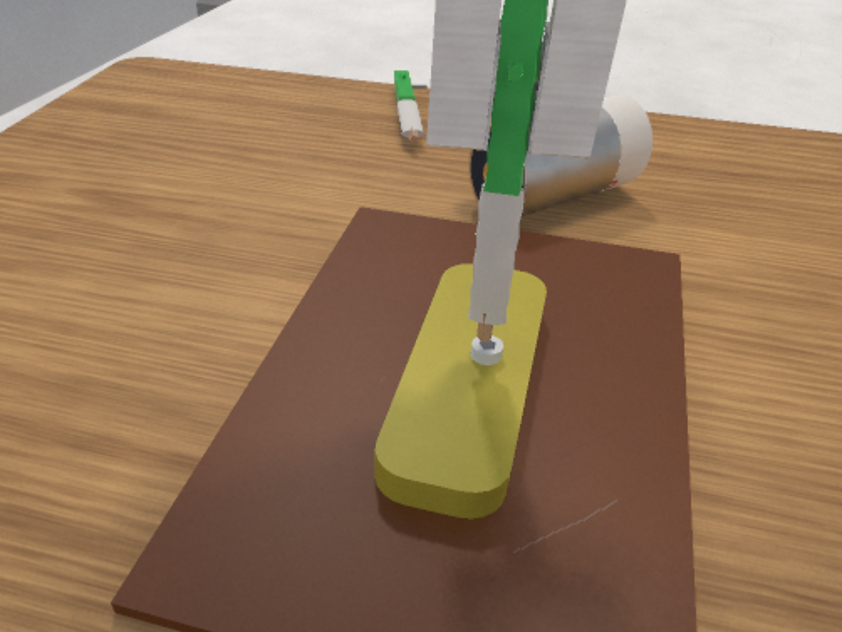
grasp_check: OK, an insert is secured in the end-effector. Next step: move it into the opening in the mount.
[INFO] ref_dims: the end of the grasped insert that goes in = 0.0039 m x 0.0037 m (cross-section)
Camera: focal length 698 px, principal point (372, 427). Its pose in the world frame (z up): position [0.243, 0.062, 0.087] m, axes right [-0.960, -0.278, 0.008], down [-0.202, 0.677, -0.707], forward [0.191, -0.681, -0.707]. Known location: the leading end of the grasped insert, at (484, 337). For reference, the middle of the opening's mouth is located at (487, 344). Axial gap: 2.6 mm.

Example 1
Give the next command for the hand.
Tilt the insert's top 2° further from the camera, pivoting on its lower end. Shift the insert 1.1 mm to the right and 0.8 mm further from the camera. Then push it straight in.
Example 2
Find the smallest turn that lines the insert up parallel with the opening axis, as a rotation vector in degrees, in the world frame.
[2, -1, 0]
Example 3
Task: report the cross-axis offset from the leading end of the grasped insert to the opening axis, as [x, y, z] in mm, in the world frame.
[-1.1, -0.9, 0.0]
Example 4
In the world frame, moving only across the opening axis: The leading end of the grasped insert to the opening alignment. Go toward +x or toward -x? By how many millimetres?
-x, 1.1 mm
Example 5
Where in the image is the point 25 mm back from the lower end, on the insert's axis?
(494, 253)
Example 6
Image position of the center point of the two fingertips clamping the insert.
(507, 141)
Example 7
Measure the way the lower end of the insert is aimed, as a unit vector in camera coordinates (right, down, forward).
[0.02, 0.68, 0.73]
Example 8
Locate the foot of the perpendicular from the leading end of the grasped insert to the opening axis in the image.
(489, 336)
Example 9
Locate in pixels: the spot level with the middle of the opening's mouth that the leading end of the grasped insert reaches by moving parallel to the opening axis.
(483, 345)
